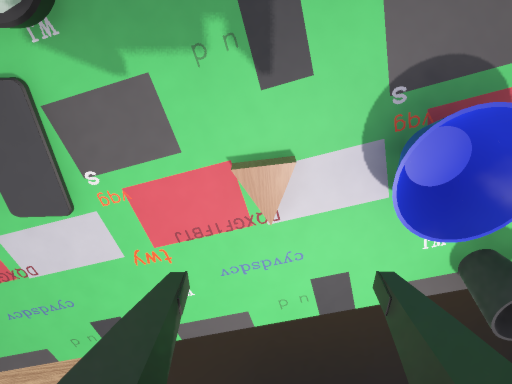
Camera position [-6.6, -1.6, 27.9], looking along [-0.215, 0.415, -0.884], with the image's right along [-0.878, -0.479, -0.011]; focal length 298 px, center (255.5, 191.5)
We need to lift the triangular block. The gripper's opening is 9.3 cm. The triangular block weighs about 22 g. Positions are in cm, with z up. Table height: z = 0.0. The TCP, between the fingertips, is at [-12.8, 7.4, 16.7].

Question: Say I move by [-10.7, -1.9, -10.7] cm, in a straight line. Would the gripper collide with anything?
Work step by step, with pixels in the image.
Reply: Path of the gripper's tip: [281, 279] to [390, 220]
Height above the table: 16.7 cm to 6.1 cm
Nothing is in the way.
Answer: No

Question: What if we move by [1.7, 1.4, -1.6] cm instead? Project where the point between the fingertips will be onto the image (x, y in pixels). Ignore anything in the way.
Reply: [239, 263]

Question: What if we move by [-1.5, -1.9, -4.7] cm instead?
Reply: [311, 213]

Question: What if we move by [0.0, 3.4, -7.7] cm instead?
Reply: [252, 235]

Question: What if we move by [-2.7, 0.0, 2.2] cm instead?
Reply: [334, 334]
